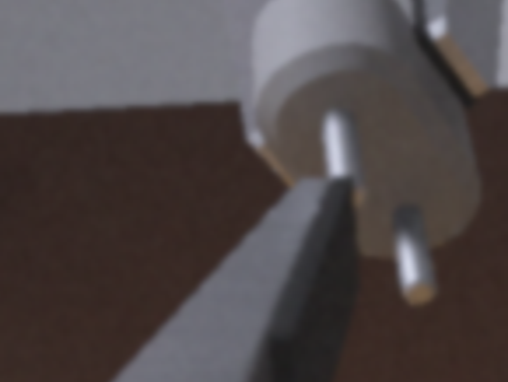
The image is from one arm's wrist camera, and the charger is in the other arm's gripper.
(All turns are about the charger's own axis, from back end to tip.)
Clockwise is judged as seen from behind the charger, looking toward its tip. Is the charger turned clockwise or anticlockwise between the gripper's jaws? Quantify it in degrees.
Anticlockwise, 6°
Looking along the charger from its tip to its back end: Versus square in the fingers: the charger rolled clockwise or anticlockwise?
Clockwise
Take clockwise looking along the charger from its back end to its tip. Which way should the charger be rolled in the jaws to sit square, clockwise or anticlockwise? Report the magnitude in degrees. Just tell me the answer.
Clockwise, 6°
